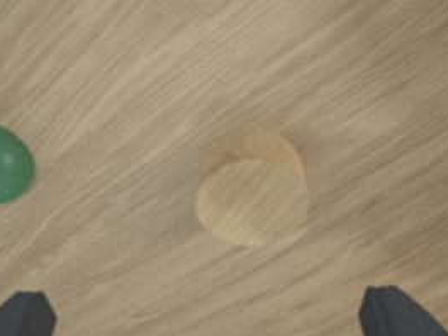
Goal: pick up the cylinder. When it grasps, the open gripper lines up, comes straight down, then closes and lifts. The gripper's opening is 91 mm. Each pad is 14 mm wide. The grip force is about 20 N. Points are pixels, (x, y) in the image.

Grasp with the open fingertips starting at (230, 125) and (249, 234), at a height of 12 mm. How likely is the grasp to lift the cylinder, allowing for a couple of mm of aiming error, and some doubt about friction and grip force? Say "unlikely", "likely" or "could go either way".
likely
